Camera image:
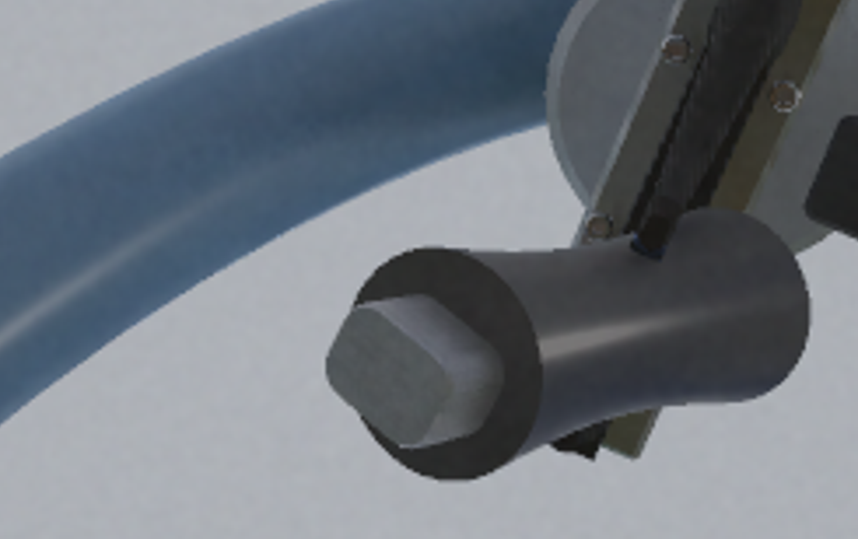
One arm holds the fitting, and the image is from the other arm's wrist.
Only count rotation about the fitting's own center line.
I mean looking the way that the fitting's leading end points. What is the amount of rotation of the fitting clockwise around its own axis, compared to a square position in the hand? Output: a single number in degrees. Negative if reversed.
-5.7
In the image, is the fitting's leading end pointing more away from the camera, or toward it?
toward
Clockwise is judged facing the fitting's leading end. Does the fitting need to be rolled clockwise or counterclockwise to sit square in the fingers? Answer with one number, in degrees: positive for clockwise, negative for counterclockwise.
-5.7
